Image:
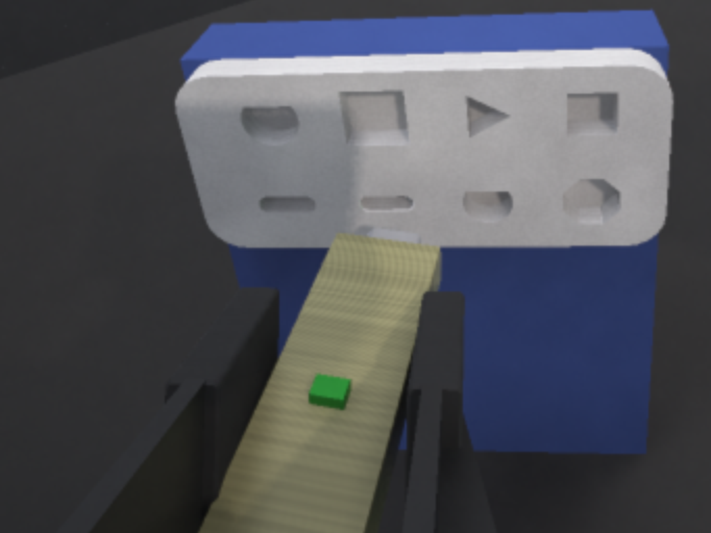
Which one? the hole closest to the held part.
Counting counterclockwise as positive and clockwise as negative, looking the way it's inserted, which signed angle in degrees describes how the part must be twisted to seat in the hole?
4°

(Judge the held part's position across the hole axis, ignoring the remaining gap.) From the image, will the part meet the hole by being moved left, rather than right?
Yes

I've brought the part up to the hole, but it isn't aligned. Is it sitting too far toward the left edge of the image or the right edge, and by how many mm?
The right edge, 3.9 mm

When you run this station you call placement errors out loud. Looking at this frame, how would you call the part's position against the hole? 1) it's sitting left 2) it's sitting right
2

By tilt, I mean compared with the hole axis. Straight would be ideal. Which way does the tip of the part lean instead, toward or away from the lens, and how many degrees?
Toward the lens, 2°

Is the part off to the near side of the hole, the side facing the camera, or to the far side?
near

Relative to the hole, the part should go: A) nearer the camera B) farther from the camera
B

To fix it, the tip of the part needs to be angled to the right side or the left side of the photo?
It needs to be angled to the left side.

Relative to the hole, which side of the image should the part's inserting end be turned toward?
Left
